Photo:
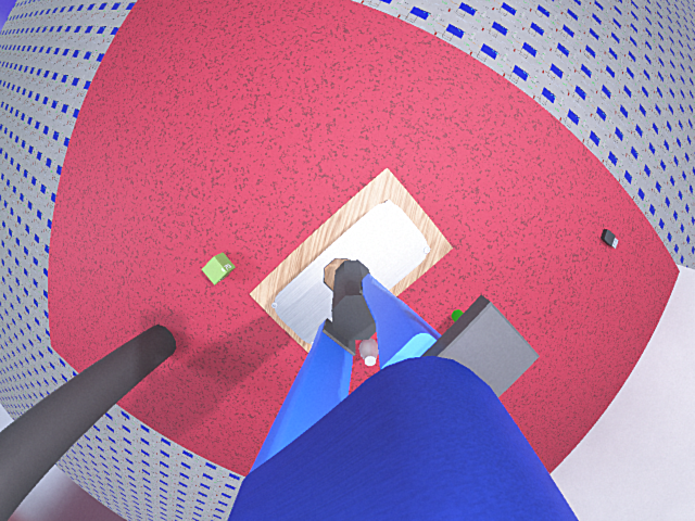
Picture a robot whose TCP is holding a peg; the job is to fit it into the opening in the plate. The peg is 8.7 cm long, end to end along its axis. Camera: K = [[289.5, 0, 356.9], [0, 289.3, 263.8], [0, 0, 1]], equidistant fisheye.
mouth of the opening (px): [341, 276]
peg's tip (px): [352, 276]
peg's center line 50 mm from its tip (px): [354, 296]
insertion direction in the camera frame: [-0.02, -0.22, 0.98]
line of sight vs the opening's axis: 15°
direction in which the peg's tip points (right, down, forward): [-0.05, -0.24, 0.97]
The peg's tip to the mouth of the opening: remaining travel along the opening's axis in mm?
Hard to tell from this far: probably 0 to 10 mm. A closer look would settle it.
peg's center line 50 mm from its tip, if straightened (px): [352, 294]
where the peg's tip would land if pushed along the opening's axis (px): [352, 275]
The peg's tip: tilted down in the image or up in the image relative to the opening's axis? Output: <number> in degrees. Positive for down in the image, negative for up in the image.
-2
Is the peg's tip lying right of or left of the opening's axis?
right
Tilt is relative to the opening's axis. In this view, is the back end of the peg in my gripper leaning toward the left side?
No
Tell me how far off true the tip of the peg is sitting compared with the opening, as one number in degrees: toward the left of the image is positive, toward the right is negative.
2°
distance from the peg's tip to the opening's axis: 10 mm
